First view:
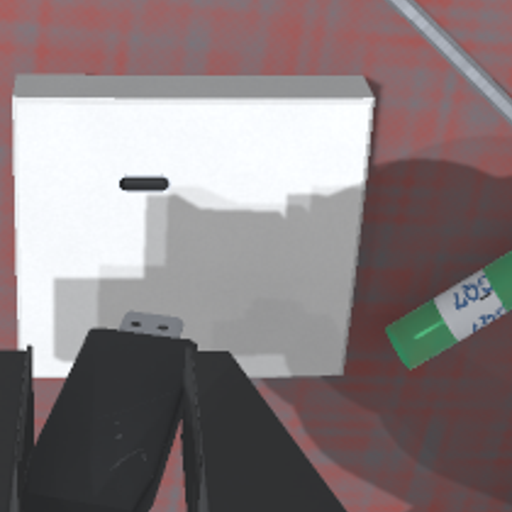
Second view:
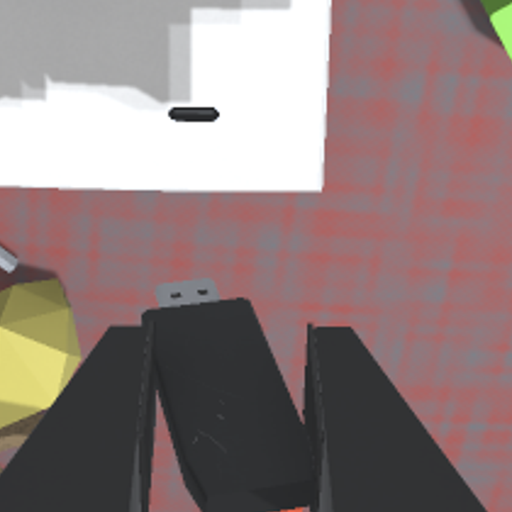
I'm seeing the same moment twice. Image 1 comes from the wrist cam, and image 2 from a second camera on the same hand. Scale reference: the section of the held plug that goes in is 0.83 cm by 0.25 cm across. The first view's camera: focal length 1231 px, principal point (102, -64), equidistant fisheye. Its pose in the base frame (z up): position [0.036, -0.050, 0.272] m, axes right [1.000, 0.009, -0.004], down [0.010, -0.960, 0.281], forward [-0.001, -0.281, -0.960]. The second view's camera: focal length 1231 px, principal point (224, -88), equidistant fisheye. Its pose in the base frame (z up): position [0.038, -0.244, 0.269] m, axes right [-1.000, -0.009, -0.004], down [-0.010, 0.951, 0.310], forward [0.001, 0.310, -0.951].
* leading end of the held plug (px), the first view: (154, 320)
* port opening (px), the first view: (144, 183)
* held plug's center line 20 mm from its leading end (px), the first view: (121, 405)
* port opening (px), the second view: (193, 114)
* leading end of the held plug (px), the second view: (184, 287)
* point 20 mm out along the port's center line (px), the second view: (190, 174)
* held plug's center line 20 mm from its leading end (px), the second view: (217, 380)
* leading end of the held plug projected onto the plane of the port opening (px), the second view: (193, 129)
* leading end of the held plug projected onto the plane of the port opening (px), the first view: (145, 169)
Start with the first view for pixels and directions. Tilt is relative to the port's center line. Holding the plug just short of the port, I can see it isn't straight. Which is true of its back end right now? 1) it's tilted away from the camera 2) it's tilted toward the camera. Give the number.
2
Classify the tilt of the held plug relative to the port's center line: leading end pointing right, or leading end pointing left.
right
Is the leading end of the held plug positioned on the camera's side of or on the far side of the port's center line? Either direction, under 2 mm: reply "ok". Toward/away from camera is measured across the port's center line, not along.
camera's side
